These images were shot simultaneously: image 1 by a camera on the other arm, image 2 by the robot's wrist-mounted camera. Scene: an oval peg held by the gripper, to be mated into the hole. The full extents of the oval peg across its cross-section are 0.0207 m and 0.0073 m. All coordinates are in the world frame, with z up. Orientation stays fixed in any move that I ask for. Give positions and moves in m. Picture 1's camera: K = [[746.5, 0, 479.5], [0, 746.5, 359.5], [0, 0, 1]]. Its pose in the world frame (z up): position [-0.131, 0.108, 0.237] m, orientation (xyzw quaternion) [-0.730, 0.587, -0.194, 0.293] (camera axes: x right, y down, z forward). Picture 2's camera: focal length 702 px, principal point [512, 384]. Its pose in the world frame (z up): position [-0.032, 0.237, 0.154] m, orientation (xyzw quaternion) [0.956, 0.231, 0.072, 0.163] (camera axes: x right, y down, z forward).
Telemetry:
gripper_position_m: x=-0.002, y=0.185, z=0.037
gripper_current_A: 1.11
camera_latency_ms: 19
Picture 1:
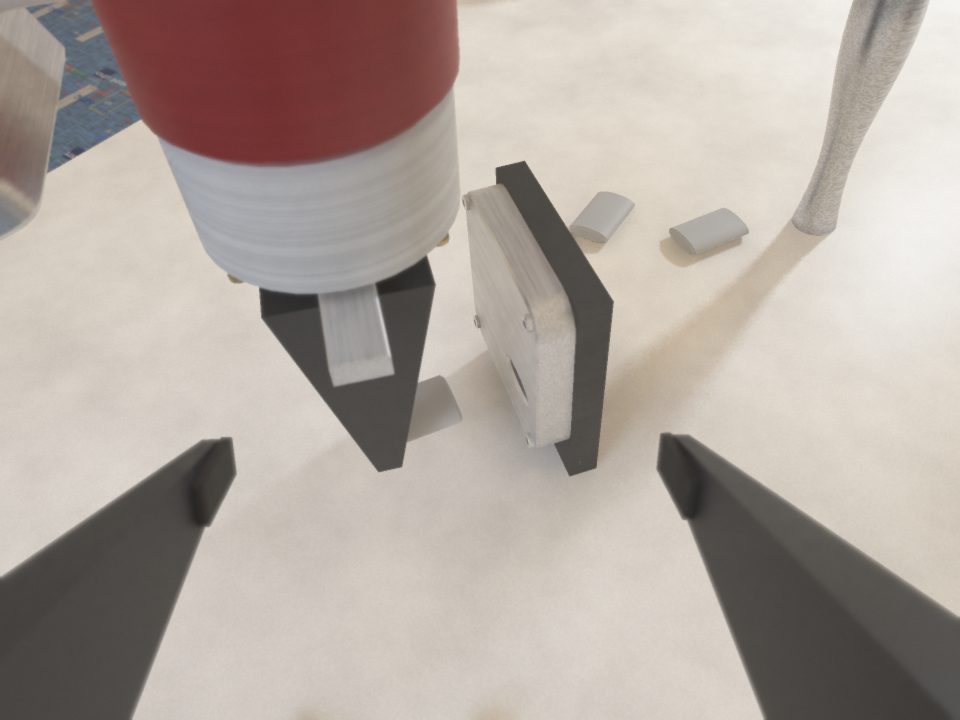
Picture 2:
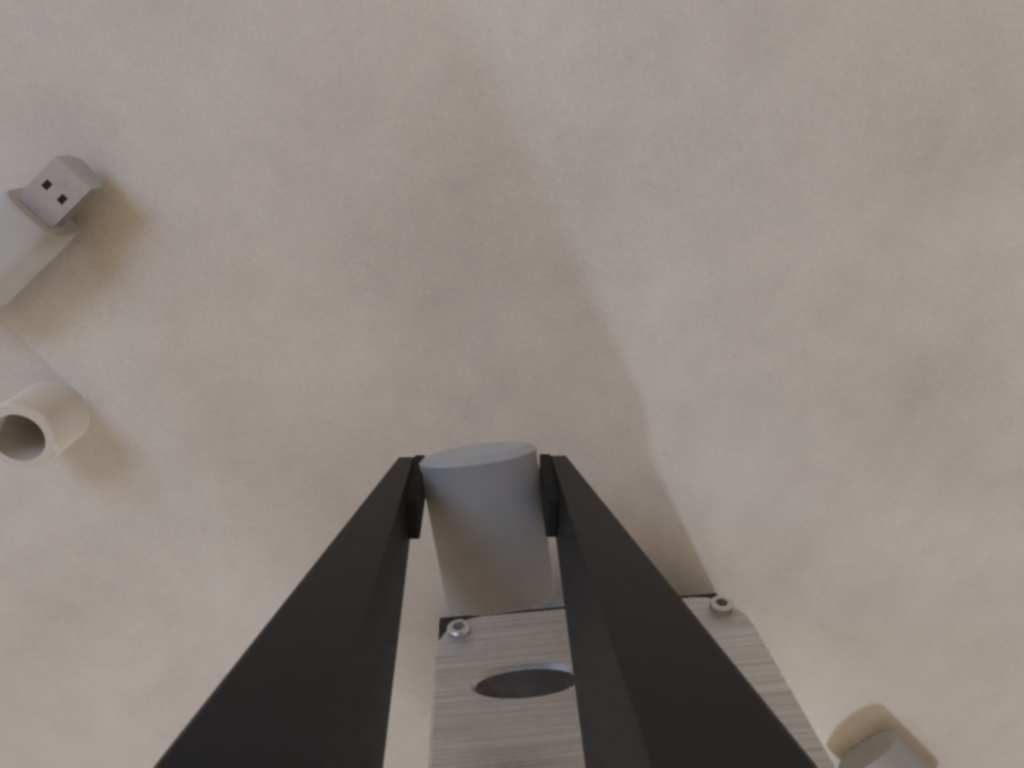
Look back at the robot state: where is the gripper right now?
x=-0.002, y=0.185, z=0.037
